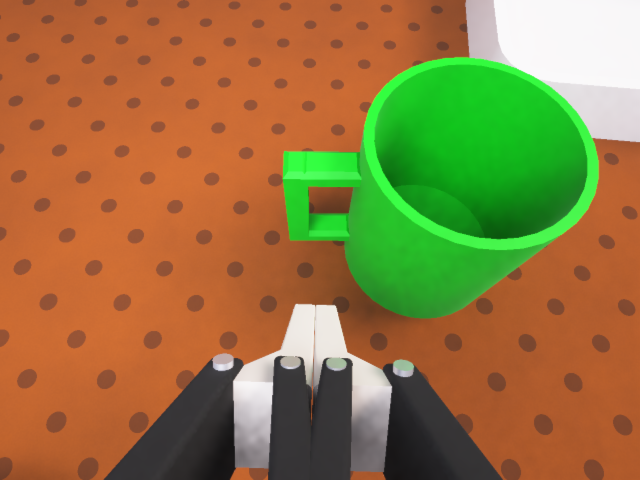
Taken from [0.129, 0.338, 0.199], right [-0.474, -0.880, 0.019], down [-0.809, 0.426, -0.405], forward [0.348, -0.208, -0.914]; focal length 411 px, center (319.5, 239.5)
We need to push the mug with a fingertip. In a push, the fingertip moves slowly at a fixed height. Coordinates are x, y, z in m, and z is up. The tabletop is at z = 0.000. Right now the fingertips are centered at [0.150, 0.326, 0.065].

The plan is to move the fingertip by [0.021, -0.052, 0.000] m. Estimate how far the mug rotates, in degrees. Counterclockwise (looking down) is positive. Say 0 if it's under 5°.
0
